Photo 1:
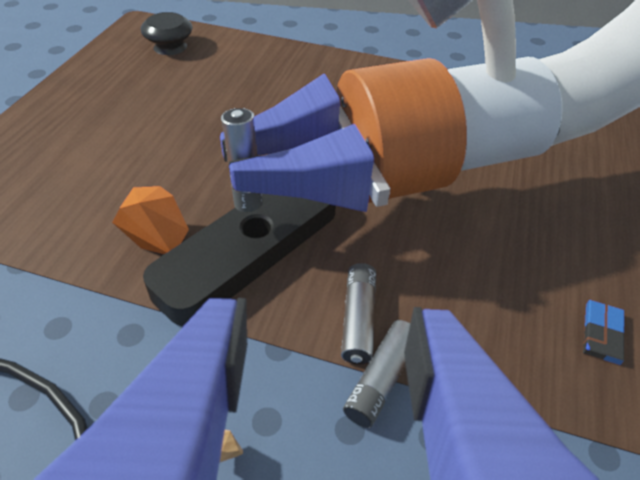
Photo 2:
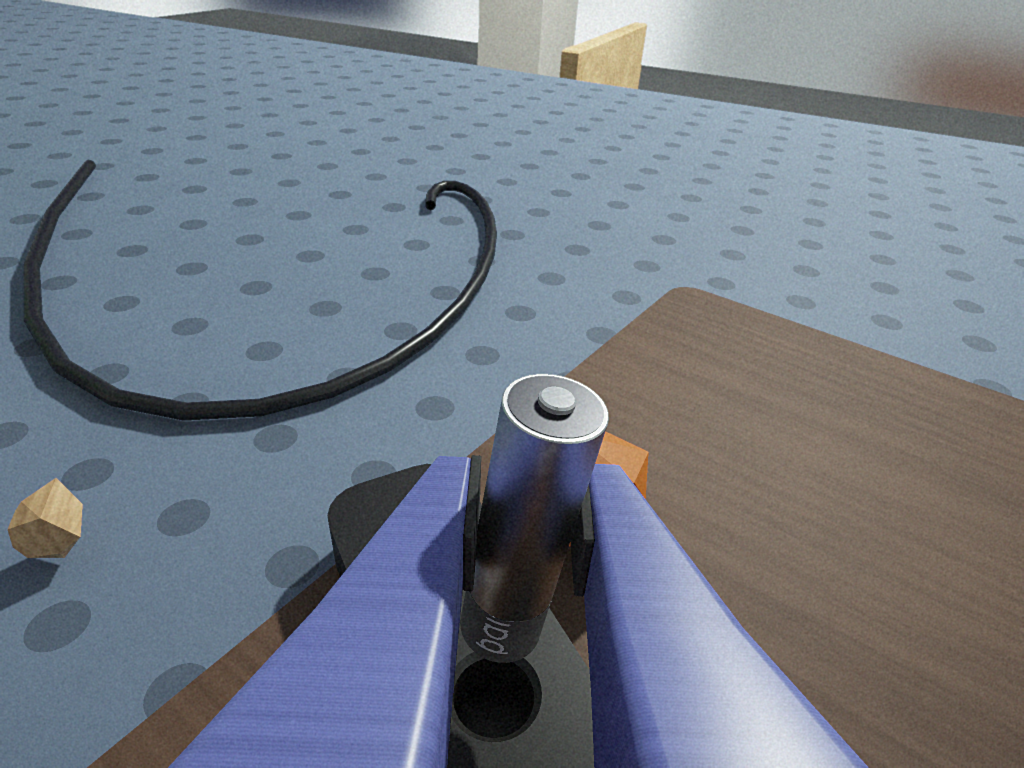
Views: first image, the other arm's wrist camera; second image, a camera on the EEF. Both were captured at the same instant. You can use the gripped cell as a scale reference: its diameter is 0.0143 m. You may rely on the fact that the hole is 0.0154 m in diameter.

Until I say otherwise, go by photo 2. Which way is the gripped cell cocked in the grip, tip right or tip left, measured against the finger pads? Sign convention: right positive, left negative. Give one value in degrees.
-6
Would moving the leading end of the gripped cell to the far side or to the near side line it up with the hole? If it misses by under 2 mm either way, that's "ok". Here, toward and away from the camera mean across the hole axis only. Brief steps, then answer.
Photo 2: tip at (500, 625), hole at (494, 692)
Photo 1: tip at (248, 203), hole at (256, 226)
Let g be the gap along the axis, d the offset away from photo 2's camera, and s the offset to the right in photo 2
s ≈ 0.3 mm
In photo 2 it looks 10.6 mm out along the axis: 0.47 g + 0.88 d = 10.6
In photo 1 it looks 11.5 mm out along the axis: 0.69 g - 0.11 d + 0.72 s = 11.5
Solving: g = 16.8 mm, d = 3.1 mm
Answer: near side
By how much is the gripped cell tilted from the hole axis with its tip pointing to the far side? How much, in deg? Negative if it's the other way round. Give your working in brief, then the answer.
If it were straight, the gripped cell would be seen about 33° from end-on
It's seen about 34° from end-on
Its tail end leans 34 - 33 = 1° to the far side, so its tip points to the near side
Answer: -1
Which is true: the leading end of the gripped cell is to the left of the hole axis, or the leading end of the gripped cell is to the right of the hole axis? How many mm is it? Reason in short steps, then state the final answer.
Tip at (500, 625), hole at (494, 692)
Gap along the axis ≈ 16.8 mm
Pushed straight in, it lands at (496, 676)
Its miss has a component of 1.8 px right
Scale that way ≈ 5.27 px/mm
Offset = 1.8 / 5.27 = 0.3 mm
Answer: 0.3 mm right
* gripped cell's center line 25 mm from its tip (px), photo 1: (243, 162)
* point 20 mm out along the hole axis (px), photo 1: (254, 198)
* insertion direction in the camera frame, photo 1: [-0.03, 0.67, 0.74]
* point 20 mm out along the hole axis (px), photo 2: (498, 630)
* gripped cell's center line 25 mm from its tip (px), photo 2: (524, 531)
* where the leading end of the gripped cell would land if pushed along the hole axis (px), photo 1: (250, 226)
